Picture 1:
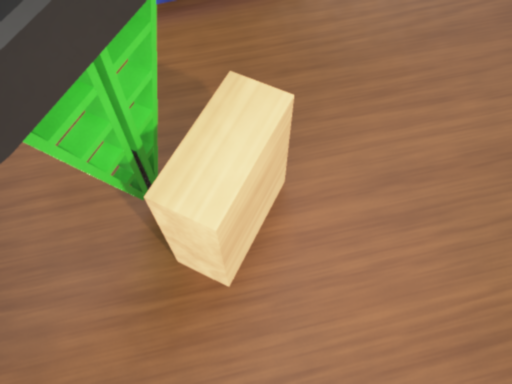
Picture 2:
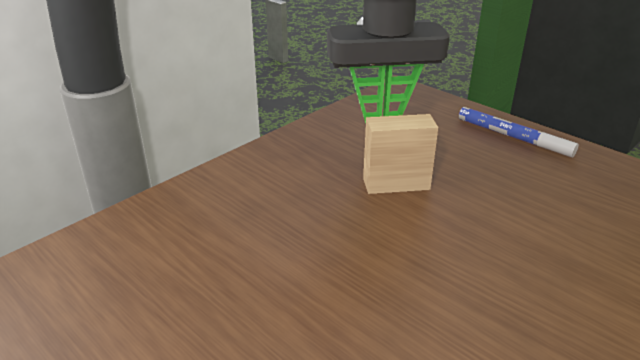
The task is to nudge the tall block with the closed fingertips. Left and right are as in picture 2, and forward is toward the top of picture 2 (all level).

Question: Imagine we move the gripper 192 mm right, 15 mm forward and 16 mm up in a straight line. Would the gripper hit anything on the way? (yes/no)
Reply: no
